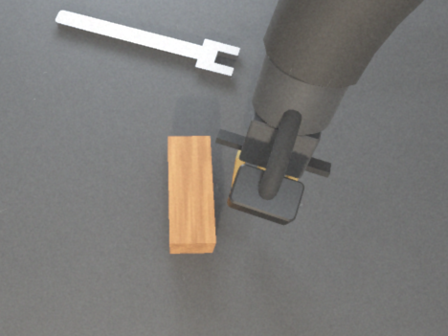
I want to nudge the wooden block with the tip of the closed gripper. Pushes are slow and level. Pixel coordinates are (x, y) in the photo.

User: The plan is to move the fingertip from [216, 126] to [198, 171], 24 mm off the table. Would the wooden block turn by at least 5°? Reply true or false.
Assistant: false

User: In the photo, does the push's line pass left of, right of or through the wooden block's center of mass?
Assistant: Through it

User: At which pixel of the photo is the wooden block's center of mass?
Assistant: [190, 194]
